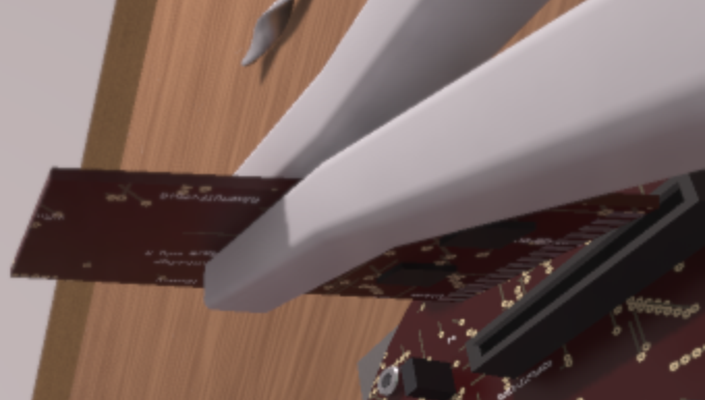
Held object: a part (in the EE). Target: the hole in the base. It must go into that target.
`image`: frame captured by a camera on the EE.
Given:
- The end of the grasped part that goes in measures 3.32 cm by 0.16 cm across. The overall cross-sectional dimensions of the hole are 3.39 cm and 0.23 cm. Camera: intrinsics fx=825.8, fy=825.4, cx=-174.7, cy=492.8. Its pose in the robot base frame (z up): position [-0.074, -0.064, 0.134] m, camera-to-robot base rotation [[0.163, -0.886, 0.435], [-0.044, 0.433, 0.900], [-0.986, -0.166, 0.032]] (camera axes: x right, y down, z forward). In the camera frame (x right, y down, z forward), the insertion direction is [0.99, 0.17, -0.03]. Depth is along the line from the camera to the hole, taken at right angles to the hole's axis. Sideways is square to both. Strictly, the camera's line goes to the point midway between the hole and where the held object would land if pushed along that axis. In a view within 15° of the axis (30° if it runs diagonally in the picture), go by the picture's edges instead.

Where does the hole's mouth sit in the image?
[564, 282]

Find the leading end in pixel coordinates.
[547, 256]

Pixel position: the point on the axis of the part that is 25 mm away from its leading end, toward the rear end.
[354, 246]

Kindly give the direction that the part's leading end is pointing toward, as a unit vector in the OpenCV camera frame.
[0.99, 0.08, -0.08]

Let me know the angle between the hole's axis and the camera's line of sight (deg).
54

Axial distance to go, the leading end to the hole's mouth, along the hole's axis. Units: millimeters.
9.4 mm

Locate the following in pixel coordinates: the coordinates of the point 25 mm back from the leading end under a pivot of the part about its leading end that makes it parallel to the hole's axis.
[362, 228]

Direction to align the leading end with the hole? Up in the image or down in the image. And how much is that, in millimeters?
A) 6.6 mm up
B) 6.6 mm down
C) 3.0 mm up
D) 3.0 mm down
D

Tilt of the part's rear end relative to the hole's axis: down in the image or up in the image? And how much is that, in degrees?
6 degrees down

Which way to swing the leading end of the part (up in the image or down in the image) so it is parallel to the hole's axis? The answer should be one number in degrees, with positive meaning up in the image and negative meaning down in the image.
-6

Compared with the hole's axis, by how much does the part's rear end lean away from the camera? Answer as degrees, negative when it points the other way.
1

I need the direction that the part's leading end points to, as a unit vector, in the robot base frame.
[0.06, -0.08, -0.99]

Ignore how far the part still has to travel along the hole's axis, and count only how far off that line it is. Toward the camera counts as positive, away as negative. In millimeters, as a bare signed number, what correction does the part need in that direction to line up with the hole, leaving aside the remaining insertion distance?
-7.8

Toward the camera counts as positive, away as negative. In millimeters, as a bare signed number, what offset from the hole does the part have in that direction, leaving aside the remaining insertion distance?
7.8

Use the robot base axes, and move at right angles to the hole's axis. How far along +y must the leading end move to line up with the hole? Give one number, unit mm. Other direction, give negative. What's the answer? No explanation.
7.4

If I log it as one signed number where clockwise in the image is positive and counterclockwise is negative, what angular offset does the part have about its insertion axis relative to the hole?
21°

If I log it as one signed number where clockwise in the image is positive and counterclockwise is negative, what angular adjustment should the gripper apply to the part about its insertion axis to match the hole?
-21°

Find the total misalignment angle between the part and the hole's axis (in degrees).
6
